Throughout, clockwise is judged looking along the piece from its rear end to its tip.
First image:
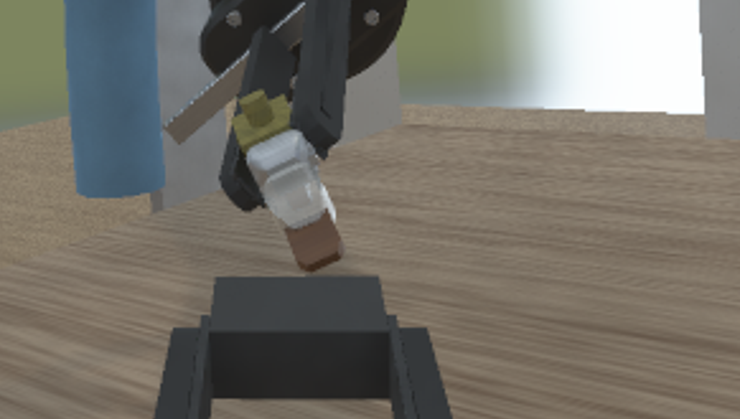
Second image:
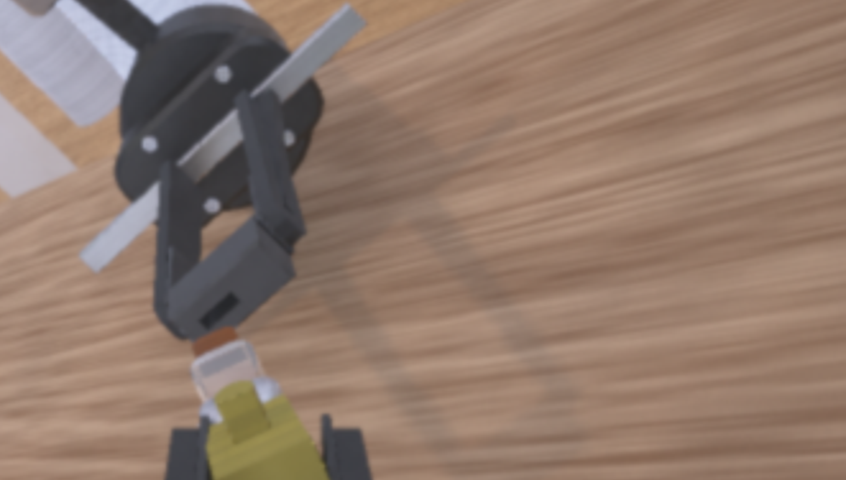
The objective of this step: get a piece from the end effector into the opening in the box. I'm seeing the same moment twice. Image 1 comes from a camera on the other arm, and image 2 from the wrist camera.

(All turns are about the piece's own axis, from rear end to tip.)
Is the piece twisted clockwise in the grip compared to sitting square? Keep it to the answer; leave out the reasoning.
No

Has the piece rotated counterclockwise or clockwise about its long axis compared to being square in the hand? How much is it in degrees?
21° counterclockwise

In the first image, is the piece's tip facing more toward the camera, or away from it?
Toward

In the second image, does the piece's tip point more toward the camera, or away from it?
Away
